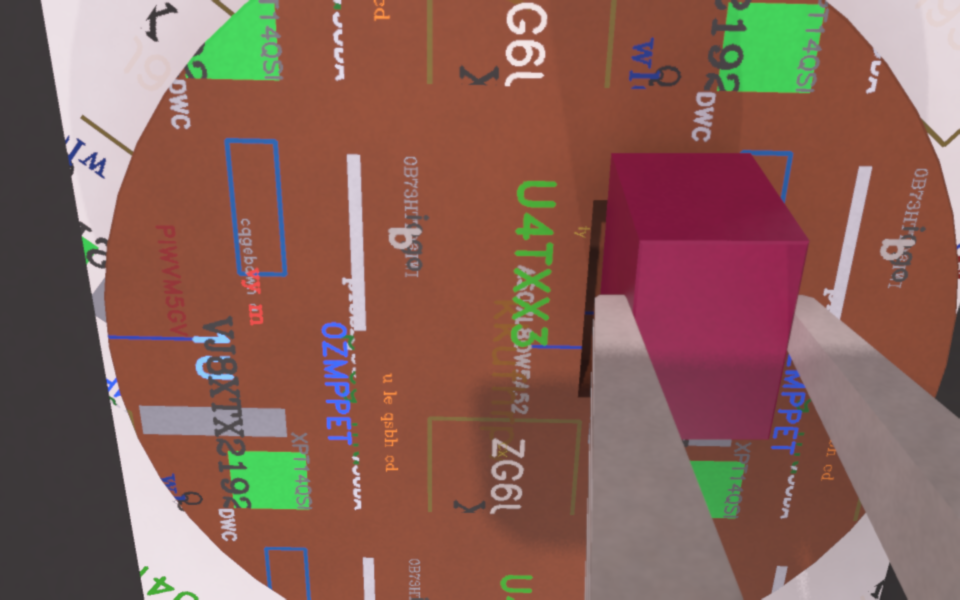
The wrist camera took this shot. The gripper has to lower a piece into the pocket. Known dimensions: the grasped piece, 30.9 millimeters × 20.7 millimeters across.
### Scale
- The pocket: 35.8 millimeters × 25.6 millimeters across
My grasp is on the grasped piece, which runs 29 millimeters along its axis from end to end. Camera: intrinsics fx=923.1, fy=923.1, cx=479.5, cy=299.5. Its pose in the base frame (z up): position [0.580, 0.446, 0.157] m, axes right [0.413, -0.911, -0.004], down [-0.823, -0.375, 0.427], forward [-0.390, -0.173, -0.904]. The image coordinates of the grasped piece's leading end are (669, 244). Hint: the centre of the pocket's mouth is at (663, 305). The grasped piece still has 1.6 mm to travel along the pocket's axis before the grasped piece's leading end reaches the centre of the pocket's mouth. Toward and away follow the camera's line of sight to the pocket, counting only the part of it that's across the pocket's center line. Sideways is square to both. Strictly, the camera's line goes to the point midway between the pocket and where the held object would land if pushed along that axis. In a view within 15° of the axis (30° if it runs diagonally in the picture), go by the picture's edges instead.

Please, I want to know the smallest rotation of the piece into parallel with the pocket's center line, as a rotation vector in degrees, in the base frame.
[-2, 5, 0]
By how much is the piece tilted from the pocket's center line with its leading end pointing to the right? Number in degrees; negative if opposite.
2.3
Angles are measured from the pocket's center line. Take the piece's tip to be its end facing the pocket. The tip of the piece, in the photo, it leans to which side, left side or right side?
right
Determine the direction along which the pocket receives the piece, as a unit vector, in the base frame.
[0.00, 0.00, -1.00]
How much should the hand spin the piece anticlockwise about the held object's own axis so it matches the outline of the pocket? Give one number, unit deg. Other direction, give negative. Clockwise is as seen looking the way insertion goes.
-1.3
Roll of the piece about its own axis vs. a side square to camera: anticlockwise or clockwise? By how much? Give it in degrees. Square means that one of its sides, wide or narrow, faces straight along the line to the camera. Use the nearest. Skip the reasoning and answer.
clockwise, 24.0°
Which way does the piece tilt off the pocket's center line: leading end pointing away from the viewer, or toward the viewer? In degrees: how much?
toward, 4.9°
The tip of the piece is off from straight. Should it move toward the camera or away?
away
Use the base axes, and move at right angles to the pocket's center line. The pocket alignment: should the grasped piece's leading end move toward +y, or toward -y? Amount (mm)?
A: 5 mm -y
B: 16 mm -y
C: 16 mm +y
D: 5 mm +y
A
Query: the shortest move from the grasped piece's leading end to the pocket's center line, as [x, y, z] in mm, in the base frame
[-10.2, -4.9, 0.0]
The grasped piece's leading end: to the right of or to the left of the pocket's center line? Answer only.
right
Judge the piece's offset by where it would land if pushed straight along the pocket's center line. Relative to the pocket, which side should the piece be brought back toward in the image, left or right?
Left
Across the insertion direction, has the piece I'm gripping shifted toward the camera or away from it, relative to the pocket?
It has shifted toward the camera.
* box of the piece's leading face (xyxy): [597, 152, 750, 327]
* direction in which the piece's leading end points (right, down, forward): [0.00, -0.51, 0.86]
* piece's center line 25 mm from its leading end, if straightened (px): (703, 314)
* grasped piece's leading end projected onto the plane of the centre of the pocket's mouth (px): (667, 240)
